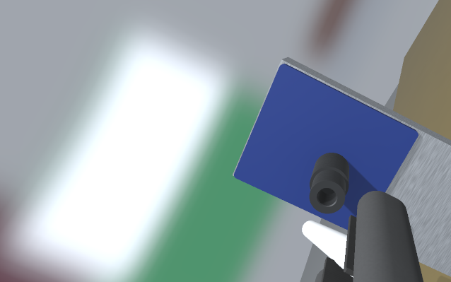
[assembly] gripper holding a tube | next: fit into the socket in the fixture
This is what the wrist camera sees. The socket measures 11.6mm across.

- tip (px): [311, 229]
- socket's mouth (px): [327, 197]
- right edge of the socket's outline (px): [336, 199]
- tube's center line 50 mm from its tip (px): [324, 237]
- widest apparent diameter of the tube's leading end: 18 px
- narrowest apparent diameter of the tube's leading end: 18 px
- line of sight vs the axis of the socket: 23°
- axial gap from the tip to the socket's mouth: 14 mm
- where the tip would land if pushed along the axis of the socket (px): [313, 219]
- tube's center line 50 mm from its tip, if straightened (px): [300, 277]

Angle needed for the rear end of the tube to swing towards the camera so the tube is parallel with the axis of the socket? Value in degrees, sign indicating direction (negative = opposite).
-25

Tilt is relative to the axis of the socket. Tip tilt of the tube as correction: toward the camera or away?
As correction, the tip should be tilted 25° toward the camera.

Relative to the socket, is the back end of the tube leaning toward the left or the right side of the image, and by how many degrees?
Toward the right side, 9 degrees

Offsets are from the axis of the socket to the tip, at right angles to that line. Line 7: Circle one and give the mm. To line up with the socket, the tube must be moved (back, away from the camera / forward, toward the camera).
Forward, toward the camera, 16 mm
